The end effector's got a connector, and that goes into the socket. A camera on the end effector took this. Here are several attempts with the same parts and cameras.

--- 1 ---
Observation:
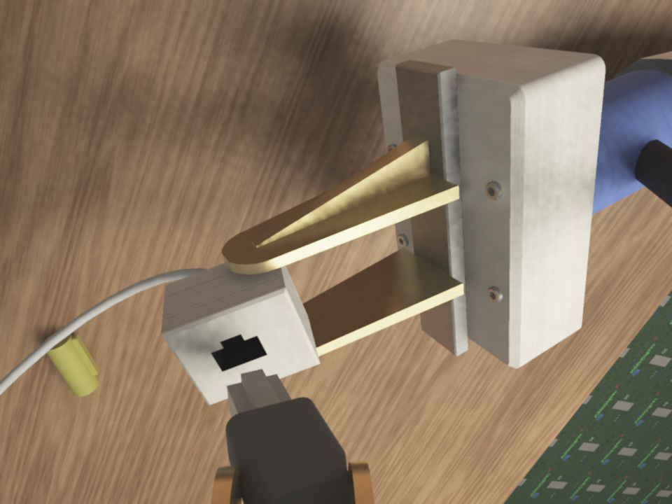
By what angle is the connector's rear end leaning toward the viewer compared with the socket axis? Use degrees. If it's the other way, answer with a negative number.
+12

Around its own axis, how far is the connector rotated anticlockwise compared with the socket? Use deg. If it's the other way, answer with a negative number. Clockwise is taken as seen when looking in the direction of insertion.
-20
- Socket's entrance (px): [239, 353]
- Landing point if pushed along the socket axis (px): [249, 356]
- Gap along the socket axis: 11.7 mm

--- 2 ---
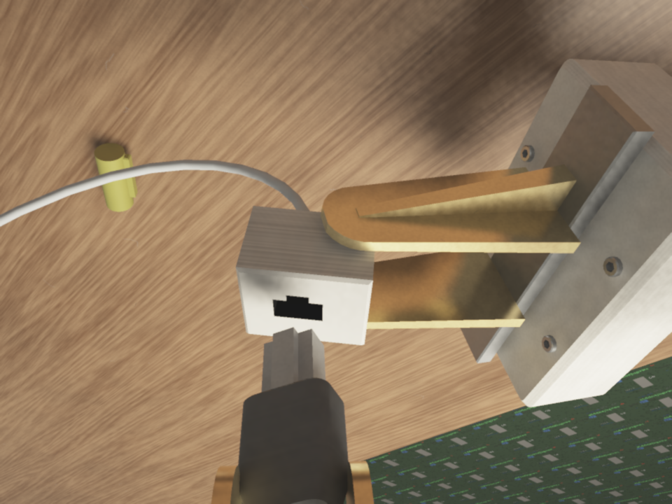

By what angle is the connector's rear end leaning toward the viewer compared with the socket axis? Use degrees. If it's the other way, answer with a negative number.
+8

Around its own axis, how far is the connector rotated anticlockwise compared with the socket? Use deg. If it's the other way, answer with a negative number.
+25
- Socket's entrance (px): [297, 310]
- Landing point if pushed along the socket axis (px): [301, 304]
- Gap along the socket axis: 11.0 mm

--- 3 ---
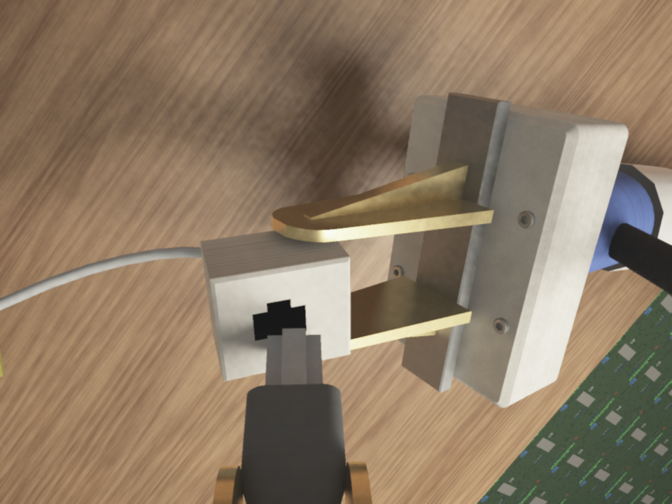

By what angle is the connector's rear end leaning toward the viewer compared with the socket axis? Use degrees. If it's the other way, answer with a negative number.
-11

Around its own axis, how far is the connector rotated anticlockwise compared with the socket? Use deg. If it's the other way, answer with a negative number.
0
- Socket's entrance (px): [280, 322]
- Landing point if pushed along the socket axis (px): [291, 336]
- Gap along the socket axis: 3.1 mm
